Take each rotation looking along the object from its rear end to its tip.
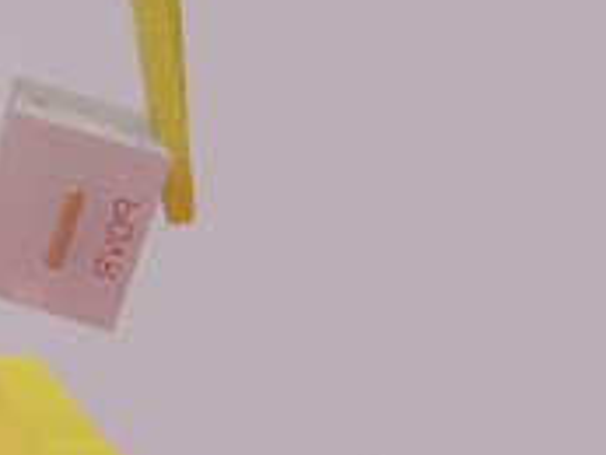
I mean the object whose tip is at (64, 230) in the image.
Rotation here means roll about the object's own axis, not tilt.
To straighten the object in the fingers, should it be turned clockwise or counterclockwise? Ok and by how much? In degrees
clockwise, 25°
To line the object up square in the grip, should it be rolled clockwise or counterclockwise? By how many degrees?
clockwise, 25°
